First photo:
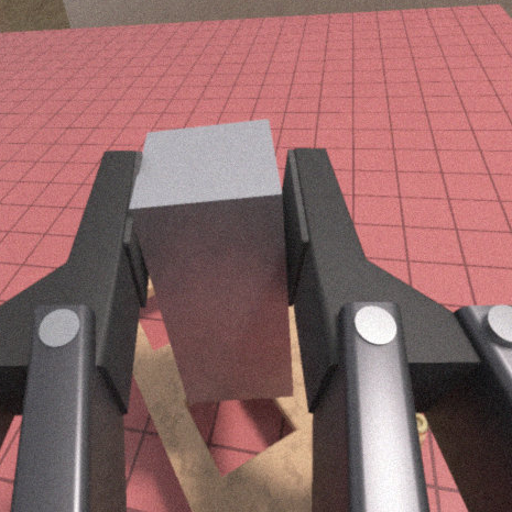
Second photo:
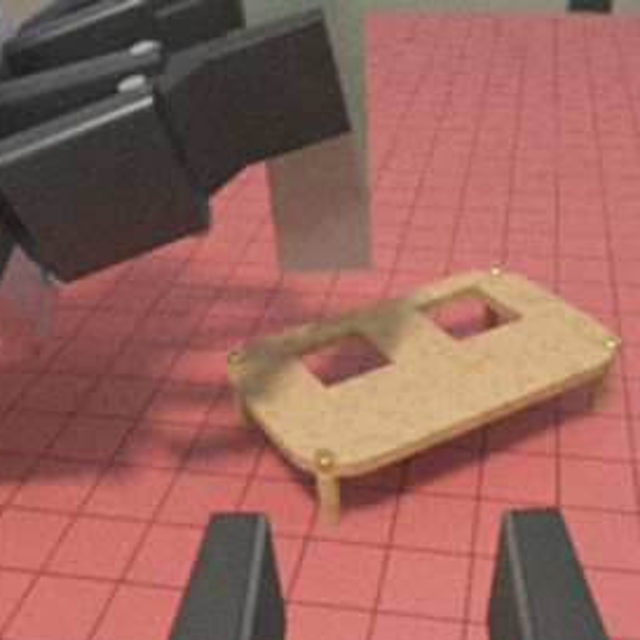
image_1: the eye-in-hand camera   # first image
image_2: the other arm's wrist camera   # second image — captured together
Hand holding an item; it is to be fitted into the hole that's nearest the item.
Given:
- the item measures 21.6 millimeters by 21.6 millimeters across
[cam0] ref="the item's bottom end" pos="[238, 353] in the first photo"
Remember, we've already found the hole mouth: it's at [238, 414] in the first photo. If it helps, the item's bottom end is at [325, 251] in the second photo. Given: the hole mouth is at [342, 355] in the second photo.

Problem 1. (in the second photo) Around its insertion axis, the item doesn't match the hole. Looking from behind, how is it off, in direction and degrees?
Clockwise by 28.3°
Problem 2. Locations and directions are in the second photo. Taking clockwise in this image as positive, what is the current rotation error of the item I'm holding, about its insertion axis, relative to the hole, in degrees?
+28.3°
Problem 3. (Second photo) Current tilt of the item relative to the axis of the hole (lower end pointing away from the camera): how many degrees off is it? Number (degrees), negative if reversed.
-0.3
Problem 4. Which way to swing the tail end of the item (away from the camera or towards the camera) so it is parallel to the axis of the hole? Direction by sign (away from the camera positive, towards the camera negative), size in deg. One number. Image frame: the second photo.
-0.3
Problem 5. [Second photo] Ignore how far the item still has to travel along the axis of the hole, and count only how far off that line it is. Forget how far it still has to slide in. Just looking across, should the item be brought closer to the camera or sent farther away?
farther away
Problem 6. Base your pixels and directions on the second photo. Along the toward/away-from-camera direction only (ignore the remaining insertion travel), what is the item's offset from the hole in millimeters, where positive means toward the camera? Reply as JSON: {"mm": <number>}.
{"mm": 2.8}
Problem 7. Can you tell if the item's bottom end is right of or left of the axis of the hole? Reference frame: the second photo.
left
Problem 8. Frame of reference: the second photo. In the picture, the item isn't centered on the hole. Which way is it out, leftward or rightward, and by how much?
Leftward, 2.4 mm
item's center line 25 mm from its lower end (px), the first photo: [225, 276]
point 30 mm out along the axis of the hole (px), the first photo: [225, 346]
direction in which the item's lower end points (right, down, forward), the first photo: [0.13, 0.80, 0.58]
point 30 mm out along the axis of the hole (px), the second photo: [335, 248]
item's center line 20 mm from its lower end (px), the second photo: [318, 162]
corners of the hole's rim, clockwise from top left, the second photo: [288, 349], [356, 327], [396, 361], [326, 387]
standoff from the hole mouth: 30.6 mm
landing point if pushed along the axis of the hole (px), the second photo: [333, 361]
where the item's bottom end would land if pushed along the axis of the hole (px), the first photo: [249, 422]
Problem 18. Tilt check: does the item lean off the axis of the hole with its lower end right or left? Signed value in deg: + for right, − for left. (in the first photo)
+0.3
